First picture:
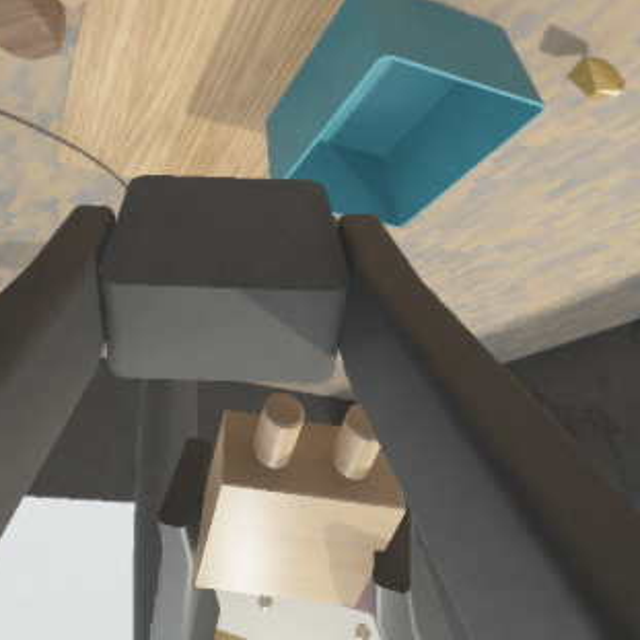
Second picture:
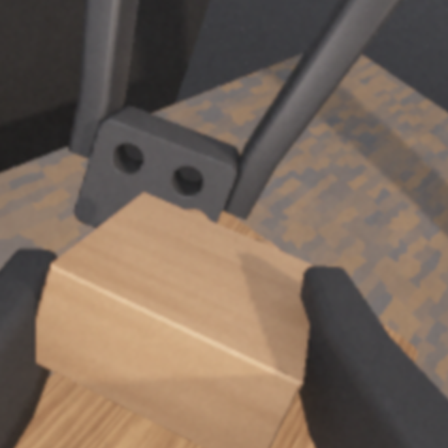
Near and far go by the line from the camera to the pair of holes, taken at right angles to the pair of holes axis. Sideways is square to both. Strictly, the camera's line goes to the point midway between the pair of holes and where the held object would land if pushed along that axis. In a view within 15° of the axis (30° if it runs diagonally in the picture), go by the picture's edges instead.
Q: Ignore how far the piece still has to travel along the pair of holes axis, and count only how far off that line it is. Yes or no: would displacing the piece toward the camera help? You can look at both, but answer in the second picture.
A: Yes
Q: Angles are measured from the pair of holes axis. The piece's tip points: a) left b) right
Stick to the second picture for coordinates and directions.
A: b
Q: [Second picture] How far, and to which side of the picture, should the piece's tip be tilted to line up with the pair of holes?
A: 7.9° to the left
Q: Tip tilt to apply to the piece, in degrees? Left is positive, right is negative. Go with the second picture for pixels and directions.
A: +7.9°
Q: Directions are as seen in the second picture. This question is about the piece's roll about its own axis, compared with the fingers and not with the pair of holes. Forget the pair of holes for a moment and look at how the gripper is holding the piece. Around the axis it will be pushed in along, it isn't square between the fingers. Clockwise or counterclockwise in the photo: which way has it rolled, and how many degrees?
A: clockwise, 15.8 degrees
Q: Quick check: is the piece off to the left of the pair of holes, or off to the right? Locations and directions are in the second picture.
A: It's off to the right.
